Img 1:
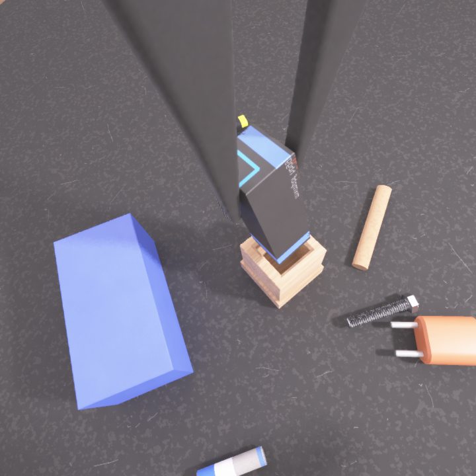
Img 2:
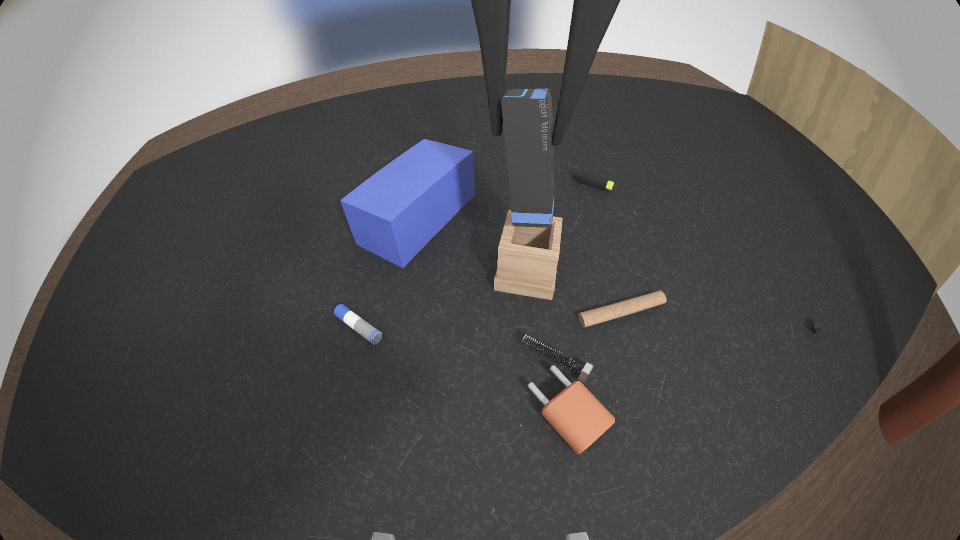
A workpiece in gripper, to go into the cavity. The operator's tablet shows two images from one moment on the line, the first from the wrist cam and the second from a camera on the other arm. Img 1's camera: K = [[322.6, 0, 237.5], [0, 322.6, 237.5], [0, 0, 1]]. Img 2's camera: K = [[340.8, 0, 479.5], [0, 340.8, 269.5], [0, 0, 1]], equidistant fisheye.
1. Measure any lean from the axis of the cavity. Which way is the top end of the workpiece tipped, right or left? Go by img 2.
It's tipped left.
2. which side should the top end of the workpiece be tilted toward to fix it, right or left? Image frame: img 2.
right
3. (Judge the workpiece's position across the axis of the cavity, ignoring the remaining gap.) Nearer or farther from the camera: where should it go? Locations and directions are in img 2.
nearer
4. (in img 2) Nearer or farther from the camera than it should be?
farther
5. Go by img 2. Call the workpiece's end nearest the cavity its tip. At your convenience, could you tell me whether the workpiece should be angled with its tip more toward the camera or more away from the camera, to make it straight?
Away
